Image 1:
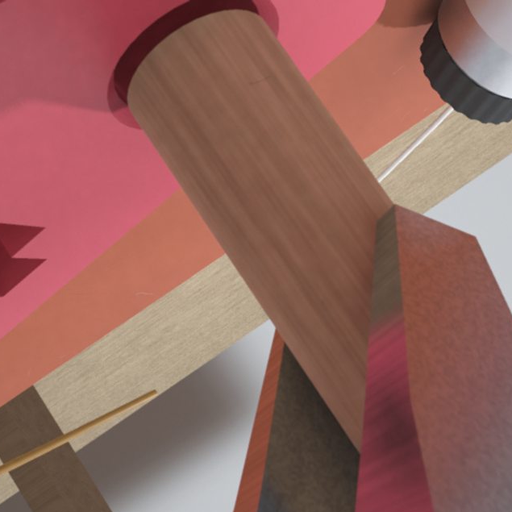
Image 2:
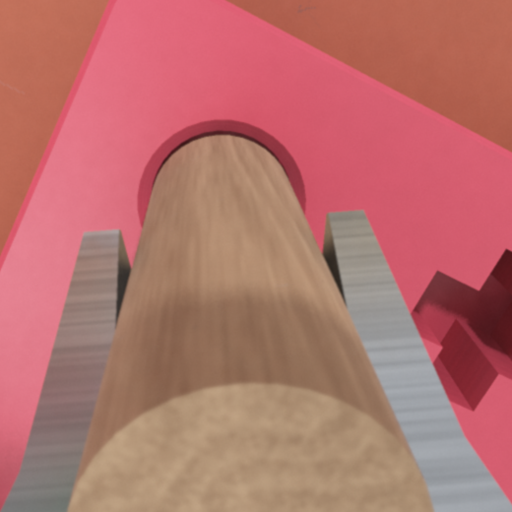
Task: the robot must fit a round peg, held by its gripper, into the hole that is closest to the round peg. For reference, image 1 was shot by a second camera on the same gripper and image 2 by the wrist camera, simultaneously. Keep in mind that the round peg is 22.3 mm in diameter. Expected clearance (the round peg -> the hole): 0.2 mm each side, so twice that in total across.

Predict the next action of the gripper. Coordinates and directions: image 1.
It's lined up and straight, so push it straight in.

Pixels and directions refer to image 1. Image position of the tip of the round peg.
x=201, y=72

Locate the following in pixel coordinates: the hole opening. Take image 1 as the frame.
x=197, y=66

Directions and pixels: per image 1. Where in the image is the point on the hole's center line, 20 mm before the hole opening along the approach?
x=277, y=181

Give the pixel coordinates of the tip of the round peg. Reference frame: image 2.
x=222, y=206

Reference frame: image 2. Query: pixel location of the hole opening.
x=221, y=204

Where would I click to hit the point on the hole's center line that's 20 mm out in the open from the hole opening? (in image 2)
x=224, y=241

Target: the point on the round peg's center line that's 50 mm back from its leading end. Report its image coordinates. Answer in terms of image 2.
x=232, y=331

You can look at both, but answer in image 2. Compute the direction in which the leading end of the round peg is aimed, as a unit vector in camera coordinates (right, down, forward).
[-0.03, -0.34, 0.94]

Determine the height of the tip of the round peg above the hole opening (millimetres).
1.1 mm

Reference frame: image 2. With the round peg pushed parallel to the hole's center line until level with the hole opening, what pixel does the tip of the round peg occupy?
x=221, y=204

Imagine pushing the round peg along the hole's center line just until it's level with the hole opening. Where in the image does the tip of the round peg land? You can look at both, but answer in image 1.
x=197, y=66
